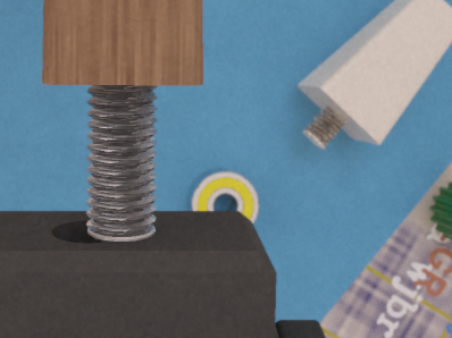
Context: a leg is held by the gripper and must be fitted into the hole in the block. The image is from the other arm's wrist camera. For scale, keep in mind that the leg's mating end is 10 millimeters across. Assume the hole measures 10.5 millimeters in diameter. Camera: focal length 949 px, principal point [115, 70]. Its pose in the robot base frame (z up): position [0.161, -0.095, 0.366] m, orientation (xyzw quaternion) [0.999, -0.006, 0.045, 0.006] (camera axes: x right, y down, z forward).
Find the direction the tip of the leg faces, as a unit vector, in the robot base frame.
[0.00, -0.99, -0.13]

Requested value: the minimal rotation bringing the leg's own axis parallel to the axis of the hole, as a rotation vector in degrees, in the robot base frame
[0, 0, 0]

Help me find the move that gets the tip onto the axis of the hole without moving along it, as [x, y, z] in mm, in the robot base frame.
[-4.6, 0.2, -1.5]

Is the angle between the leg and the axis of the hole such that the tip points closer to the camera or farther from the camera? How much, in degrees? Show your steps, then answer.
If it were straight, the leg would be seen about 72° from end-on
It's seen about 72° from end-on
Its back end leans 72 - 72 = 0°
Final answer: 0°

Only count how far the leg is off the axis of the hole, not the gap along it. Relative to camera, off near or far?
Near

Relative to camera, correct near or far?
Far

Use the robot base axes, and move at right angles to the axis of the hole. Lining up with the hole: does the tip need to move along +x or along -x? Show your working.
Move right ≈ -4.7 mm, along [1.00, -0.01, 0.08]
Move farther from the camera ≈ 1.1 mm, along [0.08, 0.12, -0.99]
x: -4.7 × 1.0 + 1.1 × 0.08 = -4.6 mm
Final answer: -x
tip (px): [121, 232]
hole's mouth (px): [88, 231]
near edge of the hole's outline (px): [87, 243]
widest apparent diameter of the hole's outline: 73 px
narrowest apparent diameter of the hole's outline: 22 px
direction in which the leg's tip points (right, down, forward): [-0.01, 0.99, 0.14]
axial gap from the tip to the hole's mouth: 0.2 mm
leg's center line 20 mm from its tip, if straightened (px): [121, 93]
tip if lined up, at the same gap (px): [88, 230]
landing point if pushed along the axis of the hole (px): [121, 233]
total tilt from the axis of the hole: 0°
